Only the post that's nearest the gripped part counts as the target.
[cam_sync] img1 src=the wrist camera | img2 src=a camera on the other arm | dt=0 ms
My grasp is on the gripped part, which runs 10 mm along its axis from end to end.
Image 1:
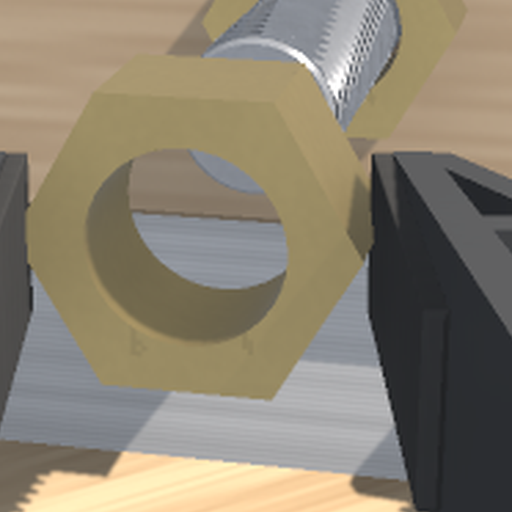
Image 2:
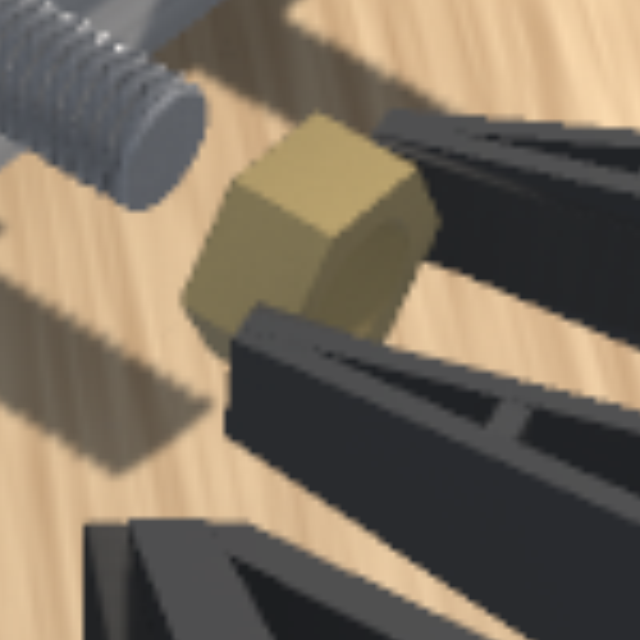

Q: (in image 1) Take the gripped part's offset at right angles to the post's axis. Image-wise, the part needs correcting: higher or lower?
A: Higher
